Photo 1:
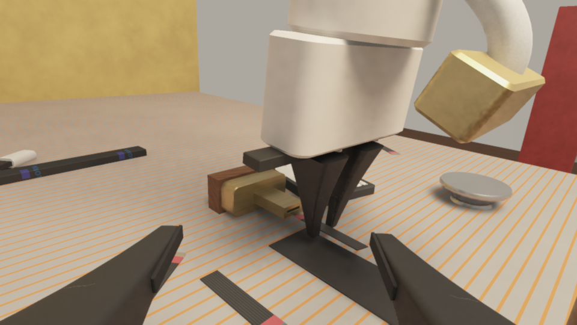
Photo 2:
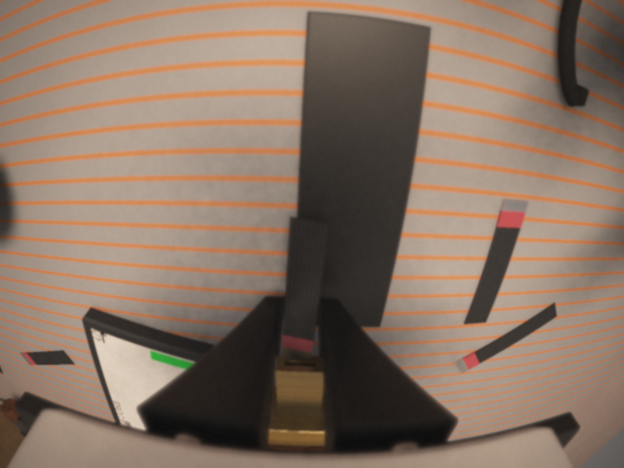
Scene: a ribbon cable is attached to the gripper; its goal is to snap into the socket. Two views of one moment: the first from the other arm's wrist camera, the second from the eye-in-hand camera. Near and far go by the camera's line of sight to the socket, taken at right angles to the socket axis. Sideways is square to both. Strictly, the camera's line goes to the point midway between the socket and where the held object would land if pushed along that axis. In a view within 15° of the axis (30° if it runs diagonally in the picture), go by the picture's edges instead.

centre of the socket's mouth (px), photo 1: [293, 209]
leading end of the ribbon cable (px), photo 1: [296, 213]
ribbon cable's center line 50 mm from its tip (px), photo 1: [356, 245]
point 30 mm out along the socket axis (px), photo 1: [328, 226]
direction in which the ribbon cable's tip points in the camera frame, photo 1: [-0.67, -0.26, 0.70]
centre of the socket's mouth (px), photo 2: [300, 363]
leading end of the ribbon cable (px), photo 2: [296, 355]
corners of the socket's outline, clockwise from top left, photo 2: [284, 361], [316, 362], [316, 366], [284, 364]
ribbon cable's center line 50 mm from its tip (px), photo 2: [308, 234]
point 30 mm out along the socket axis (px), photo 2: [303, 300]
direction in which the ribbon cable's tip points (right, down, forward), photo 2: [-0.09, 0.88, 0.46]
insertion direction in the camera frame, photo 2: [-0.05, 0.88, 0.46]
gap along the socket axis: 1.4 mm
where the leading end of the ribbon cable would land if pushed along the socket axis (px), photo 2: [296, 358]
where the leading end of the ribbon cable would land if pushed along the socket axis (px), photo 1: [294, 212]

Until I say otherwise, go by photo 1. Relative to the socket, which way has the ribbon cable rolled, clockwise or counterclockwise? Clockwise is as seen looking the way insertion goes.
clockwise

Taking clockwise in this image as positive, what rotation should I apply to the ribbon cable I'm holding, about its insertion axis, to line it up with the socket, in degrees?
-10°

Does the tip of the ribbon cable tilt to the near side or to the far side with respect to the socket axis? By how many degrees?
far side, 2°

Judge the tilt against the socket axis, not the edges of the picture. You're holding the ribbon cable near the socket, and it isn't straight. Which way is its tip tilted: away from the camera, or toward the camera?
away

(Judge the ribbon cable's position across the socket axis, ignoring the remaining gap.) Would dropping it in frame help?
No

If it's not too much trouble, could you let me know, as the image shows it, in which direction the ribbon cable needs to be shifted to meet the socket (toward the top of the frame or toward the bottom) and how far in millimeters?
Toward the top of the frame, 1.3 mm

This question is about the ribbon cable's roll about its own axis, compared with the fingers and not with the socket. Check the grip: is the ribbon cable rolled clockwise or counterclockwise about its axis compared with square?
clockwise

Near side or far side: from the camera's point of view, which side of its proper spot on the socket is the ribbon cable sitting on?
Far side

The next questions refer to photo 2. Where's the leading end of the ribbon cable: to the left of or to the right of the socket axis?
left

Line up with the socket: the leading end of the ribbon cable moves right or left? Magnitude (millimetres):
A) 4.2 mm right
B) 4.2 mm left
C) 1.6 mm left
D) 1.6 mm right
D

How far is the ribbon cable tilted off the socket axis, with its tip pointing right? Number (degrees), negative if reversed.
-2

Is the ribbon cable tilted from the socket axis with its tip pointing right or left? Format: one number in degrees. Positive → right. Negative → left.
-2
